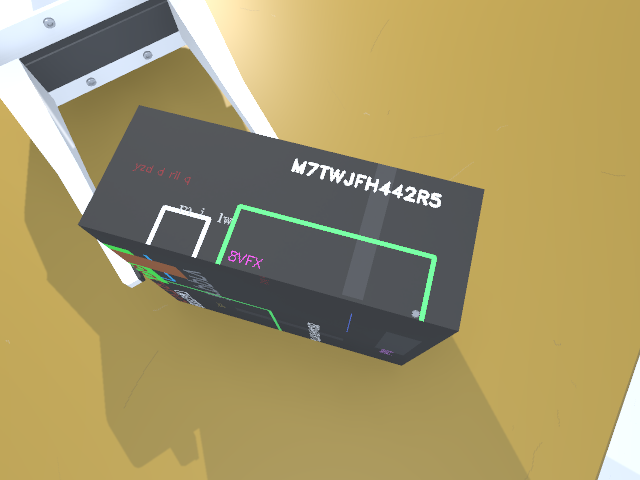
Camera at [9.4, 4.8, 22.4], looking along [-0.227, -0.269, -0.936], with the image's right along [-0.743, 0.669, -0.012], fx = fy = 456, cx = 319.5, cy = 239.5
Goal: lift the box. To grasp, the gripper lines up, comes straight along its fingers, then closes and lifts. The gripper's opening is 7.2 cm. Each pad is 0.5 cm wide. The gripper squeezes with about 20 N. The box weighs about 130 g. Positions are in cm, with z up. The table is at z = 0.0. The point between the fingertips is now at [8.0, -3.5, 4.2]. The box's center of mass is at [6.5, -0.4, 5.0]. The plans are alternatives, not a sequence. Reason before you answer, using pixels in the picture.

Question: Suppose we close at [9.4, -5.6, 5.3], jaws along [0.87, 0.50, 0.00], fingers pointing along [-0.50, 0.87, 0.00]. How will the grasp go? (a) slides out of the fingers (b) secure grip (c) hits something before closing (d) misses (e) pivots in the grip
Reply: Open fingertips: [114, 291] and [191, 139]
Their height above the table: 5.3 cm
Way in: clear.
Between the pads: nothing. They close 0.3 cm short of it.
Answer: d

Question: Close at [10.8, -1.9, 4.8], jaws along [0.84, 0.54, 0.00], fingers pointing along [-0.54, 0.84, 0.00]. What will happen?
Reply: Open fingertips: [151, 395] and [217, 220]
Their height above the table: 4.8 cm
Way in: a finger hits the box at [169, 205].
Answer: A finger hits the box on the way in.

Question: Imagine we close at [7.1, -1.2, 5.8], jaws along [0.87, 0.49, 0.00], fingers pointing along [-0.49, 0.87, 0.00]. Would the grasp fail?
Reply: Open fingertips: [229, 335] and [297, 168]
Their height above the table: 5.8 cm
Way in: clear.
The fingers overlap it by 4.7 cm from their tips.
Width at the pads: 4.4 cm
Once gripped, the pads press on it head-on.
Weight: about 130 g
Center of mass: [293, 258]
The pads can hold that.
Answer: No

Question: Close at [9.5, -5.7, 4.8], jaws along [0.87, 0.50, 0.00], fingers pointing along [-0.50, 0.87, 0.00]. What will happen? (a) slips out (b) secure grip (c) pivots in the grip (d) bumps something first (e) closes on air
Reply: Open fingertips: [118, 296] and [192, 146]
Their height above the table: 4.8 cm
Way in: clear.
Between the pads: nothing. They close 0.3 cm short of it.
Answer: e

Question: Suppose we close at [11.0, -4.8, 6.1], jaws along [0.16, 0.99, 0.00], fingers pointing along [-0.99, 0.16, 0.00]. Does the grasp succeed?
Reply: Open fingertips: [90, 172] and [167, 320]
Their height above the table: 6.1 cm
Way in: clear.
The fingers overlap it by 0.3 cm from their tips.
They only catch its edge, so the first finger pushes it aside.
Answer: No.
